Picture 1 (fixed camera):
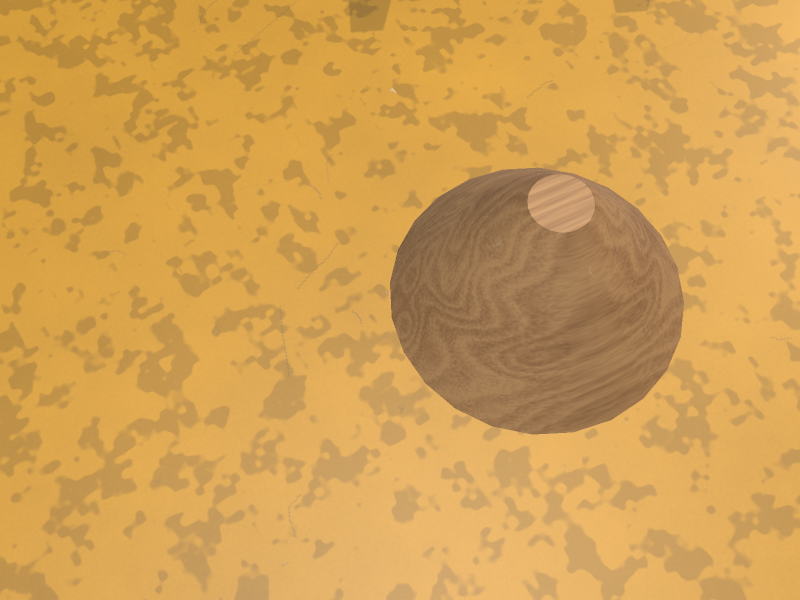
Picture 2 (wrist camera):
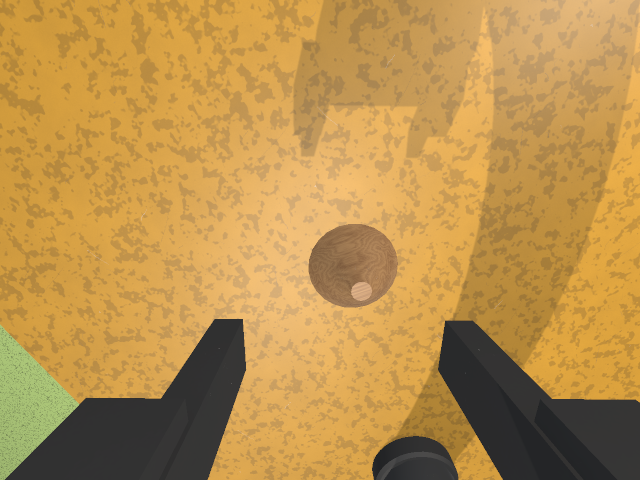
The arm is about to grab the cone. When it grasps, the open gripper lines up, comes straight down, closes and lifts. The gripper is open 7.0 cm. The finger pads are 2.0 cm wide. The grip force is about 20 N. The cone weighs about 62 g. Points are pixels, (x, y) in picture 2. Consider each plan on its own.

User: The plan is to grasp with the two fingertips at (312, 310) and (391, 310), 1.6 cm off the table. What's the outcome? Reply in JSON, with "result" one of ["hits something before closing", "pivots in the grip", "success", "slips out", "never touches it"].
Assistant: {"result": "slips out"}

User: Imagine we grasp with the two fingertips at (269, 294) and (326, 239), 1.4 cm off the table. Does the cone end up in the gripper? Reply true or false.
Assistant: false

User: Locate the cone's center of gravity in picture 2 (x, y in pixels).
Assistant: (355, 273)
